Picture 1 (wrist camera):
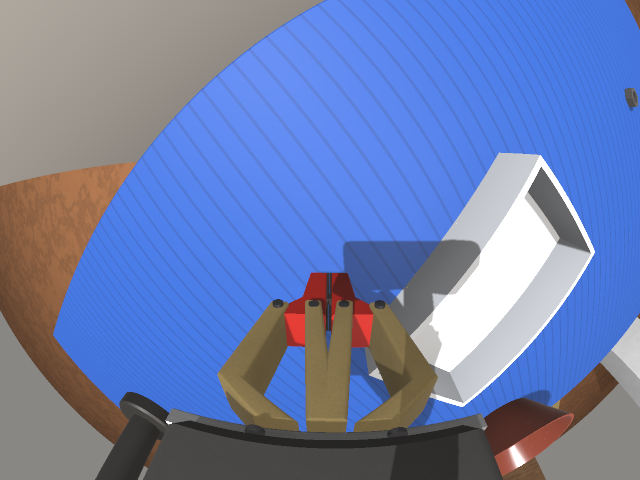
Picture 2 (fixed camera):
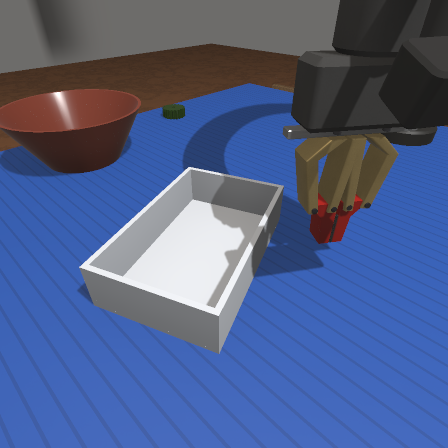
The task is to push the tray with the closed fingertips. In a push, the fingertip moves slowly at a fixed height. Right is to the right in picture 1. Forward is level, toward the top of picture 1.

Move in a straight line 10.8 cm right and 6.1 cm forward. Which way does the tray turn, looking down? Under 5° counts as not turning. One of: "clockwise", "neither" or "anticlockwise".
clockwise

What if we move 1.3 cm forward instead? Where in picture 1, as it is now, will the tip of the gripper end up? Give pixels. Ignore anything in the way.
[329, 265]

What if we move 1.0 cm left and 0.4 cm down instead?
[311, 283]

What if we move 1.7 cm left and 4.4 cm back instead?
[300, 345]

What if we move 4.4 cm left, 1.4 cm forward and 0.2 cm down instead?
[250, 261]
